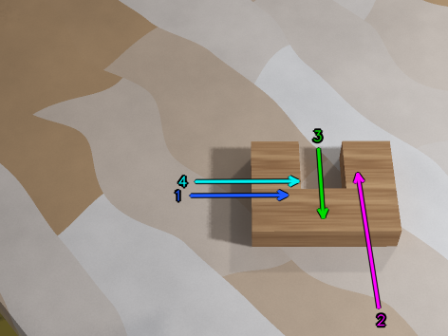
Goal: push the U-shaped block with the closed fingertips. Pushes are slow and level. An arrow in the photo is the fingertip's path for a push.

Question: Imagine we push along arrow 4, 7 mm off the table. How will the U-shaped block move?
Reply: It slides, and turns clockwise by about 25° (seen from above).
